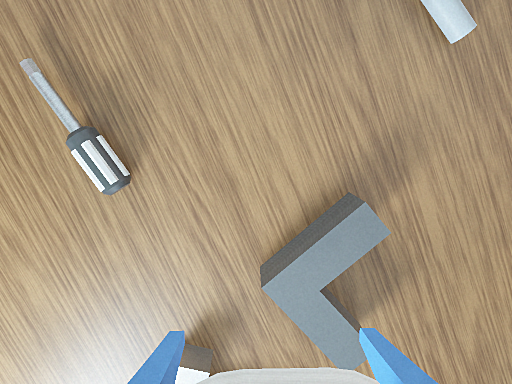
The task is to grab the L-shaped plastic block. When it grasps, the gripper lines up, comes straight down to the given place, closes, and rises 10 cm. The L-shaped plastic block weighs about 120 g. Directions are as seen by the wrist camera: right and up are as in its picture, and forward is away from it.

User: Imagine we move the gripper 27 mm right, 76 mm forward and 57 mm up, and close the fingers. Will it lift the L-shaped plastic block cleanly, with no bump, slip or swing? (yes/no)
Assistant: no

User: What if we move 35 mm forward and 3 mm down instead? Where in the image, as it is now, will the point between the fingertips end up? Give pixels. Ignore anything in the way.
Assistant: [269, 312]

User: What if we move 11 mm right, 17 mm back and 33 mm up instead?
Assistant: [300, 274]

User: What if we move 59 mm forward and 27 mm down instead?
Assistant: [267, 336]
